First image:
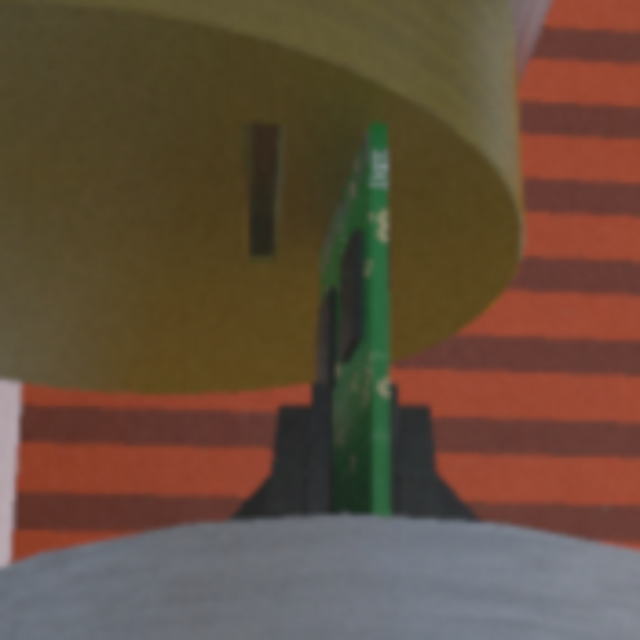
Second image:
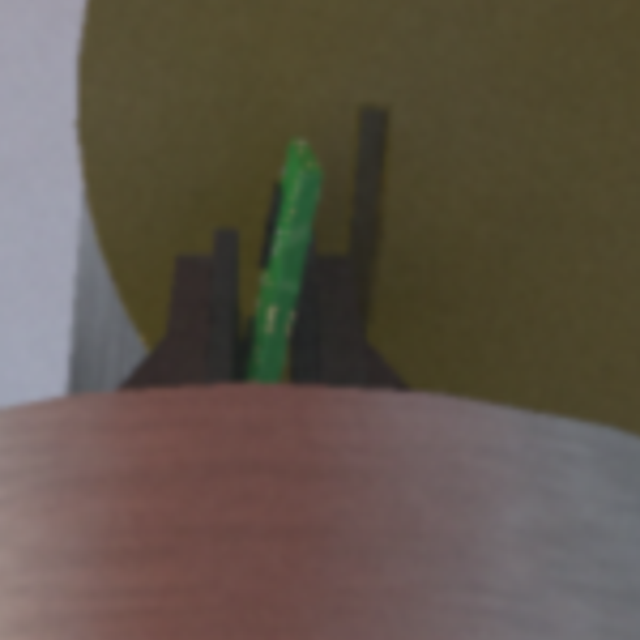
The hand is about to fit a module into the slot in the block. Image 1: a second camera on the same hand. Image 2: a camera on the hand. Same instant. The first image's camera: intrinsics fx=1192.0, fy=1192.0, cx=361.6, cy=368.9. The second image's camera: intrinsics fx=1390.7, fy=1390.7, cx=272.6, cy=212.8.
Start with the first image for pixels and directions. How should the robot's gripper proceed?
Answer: Turn the module 6.4° counterclockwise, as seen from its back end. Shift the module 9.8 mm left and 2.7 mm away from the camera. Then push it straight in.
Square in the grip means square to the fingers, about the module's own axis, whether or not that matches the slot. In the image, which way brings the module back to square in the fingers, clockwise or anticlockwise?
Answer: anticlockwise
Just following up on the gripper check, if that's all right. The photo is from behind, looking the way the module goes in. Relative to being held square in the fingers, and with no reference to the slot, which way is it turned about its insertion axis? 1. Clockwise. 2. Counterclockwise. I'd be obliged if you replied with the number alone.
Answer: 1
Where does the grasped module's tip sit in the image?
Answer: (350, 192)
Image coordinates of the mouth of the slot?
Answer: (262, 201)
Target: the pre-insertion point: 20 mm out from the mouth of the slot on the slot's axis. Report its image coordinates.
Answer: (257, 368)
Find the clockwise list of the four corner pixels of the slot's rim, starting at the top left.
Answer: (249, 126), (279, 127), (273, 261), (248, 260)
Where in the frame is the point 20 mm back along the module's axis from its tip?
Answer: (349, 362)
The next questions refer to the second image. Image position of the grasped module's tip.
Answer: (271, 272)
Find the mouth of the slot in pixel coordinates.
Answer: (361, 251)
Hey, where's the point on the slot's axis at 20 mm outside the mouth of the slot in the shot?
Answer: (375, 278)
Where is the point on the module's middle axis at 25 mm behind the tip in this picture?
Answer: (270, 310)
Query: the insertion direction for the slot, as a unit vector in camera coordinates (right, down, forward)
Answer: [0.00, -0.10, 1.00]
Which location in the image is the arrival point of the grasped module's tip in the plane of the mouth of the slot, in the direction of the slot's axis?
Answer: (271, 271)
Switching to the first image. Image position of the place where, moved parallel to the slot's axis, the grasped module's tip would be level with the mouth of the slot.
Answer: (350, 191)
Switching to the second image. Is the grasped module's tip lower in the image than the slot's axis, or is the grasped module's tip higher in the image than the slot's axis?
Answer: lower
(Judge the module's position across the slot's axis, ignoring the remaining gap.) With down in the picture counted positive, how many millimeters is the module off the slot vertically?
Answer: 2.2 mm
